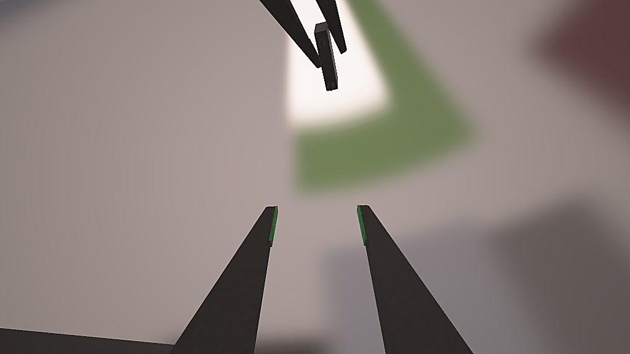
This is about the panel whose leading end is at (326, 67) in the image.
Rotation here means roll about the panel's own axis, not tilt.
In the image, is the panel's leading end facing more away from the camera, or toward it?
toward

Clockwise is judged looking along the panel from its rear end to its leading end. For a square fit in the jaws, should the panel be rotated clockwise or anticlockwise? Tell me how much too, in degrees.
clockwise, 19°

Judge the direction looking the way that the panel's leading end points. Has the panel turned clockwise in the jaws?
no
